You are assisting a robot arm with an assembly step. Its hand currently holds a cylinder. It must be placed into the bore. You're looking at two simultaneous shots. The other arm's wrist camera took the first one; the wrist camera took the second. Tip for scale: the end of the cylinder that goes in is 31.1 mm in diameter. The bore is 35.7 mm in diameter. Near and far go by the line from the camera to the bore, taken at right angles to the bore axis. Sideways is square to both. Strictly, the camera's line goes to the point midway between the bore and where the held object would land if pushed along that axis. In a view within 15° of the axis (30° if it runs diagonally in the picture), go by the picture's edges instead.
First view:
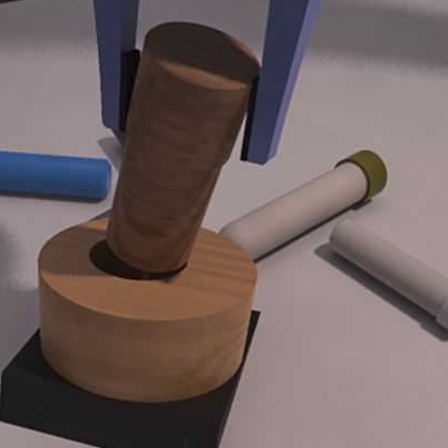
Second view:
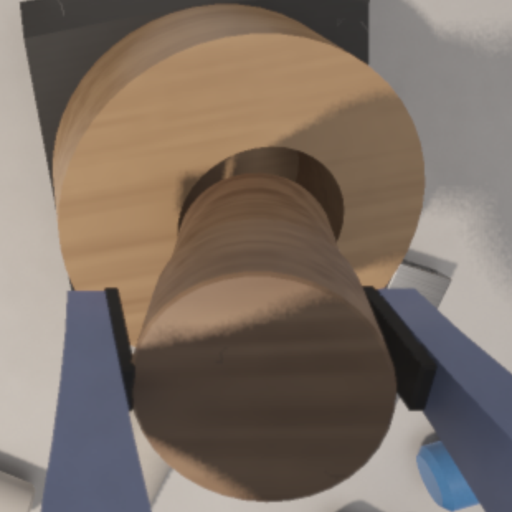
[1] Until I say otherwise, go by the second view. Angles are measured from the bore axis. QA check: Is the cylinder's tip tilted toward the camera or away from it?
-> The tip is tilted 16° away from the camera.

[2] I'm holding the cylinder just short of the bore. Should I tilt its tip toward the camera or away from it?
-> Toward the camera.

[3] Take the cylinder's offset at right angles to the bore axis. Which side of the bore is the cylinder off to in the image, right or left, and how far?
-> Left, 3.1 mm

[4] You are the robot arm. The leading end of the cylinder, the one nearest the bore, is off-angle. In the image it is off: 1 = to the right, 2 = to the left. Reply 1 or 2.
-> 1
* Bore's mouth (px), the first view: [138, 256]
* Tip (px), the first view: [147, 245]
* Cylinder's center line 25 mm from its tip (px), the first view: [164, 188]
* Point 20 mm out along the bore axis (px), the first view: [142, 203]
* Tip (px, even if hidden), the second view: [253, 243]
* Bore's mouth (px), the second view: [260, 225]
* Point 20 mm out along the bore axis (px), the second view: [287, 268]
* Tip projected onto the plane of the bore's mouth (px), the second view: [248, 234]
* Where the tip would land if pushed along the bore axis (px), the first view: [147, 256]

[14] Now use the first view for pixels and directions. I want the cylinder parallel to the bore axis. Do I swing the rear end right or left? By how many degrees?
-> Left, 9 degrees

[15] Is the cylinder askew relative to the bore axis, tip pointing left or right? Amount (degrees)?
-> Left, 9 degrees
